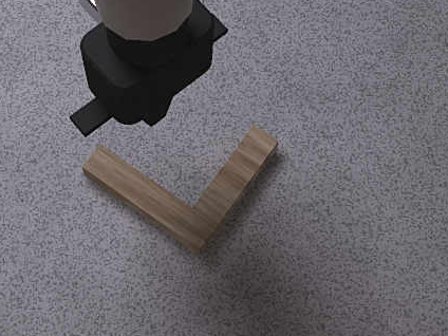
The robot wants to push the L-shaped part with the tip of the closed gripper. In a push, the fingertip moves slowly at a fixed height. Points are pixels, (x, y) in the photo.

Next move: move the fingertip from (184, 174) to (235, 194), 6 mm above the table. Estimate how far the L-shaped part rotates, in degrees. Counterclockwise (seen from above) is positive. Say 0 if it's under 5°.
-14
